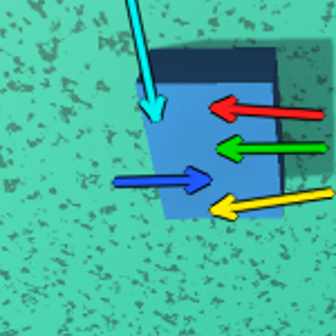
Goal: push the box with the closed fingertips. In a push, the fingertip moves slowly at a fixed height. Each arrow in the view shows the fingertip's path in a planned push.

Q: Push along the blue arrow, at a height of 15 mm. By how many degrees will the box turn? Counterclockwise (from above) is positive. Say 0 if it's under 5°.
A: 23

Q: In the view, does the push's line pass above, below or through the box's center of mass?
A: Below it
